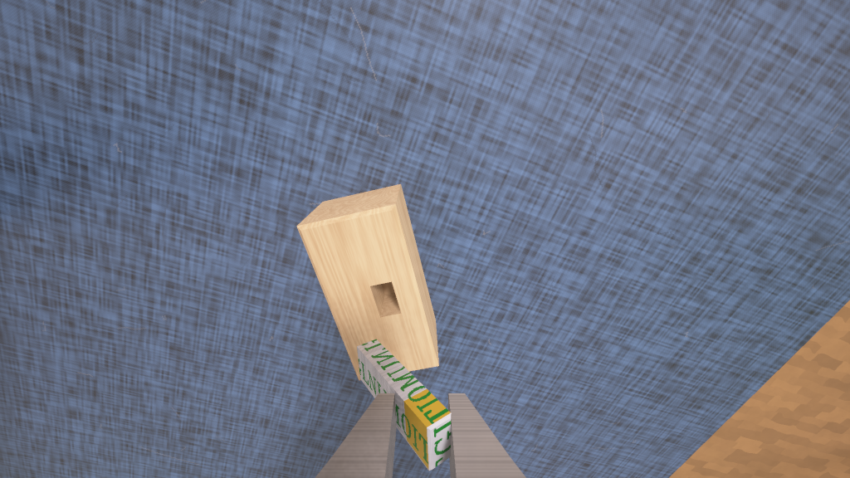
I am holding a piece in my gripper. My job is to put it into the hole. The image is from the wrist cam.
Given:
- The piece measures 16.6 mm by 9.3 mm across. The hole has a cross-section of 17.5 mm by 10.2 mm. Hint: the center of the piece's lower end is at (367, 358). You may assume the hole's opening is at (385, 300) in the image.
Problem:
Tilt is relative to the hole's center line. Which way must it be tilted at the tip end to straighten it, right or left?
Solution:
right
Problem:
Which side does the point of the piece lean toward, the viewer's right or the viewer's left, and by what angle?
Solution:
The viewer's left, 31°
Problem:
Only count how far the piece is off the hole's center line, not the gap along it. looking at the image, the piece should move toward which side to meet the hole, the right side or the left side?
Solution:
the right side
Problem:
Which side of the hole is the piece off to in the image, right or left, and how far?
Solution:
Left, 3.0 mm
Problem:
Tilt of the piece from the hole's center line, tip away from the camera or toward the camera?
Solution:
Away
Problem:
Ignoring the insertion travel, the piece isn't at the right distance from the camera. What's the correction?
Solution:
Bring it closer to the camera.
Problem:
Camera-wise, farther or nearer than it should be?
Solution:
Farther
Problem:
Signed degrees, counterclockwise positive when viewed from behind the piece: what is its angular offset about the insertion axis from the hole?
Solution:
-13
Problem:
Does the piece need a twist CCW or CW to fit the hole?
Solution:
It needs a 13° twist CCW.
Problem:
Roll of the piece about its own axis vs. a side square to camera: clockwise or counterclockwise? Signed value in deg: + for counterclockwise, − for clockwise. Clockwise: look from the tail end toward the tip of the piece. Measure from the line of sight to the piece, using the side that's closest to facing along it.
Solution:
-28
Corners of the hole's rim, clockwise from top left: (369, 286), (391, 281), (401, 313), (380, 317)
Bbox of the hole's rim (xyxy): [369, 281, 401, 317]
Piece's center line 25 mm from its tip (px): (394, 389)
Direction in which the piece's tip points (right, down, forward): [-0.57, -0.18, 0.80]
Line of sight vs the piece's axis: 39°
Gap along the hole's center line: 12.9 mm
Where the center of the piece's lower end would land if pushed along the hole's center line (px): (371, 338)
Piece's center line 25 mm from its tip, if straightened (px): (357, 406)
